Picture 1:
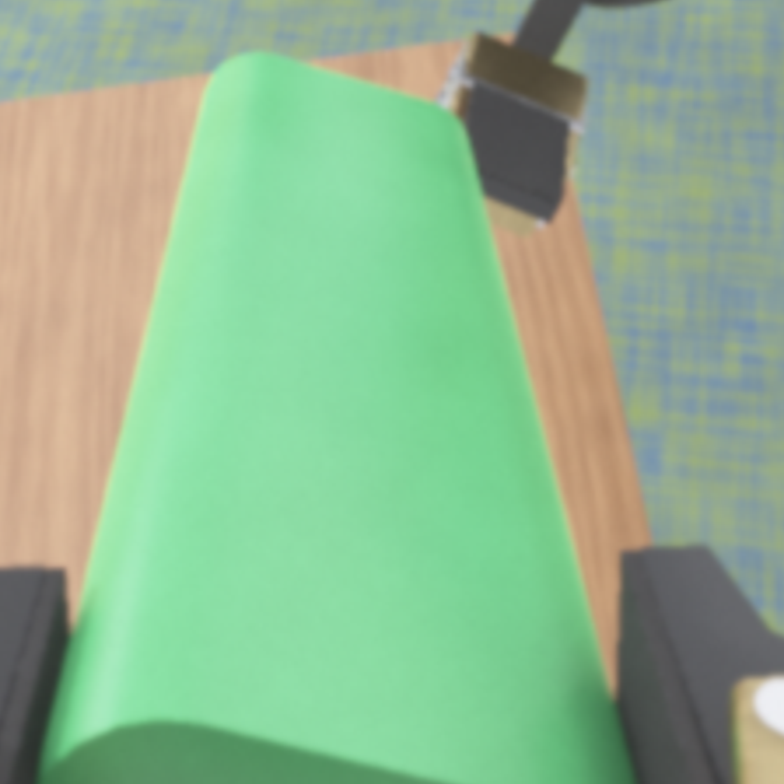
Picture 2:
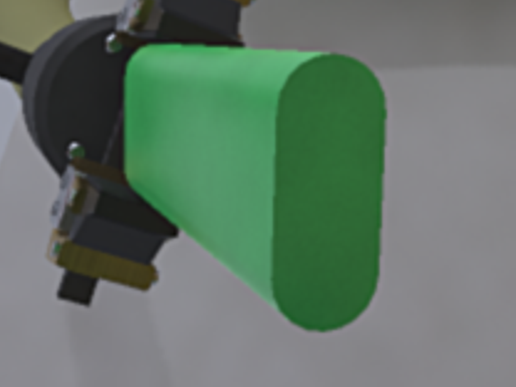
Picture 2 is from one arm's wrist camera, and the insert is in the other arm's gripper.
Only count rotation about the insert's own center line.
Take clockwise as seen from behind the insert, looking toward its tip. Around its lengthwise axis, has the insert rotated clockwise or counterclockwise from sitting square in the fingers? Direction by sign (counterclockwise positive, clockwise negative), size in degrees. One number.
-19
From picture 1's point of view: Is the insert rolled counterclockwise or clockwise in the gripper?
Clockwise
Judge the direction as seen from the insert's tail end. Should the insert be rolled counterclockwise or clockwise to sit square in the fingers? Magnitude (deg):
Counterclockwise, 19 degrees
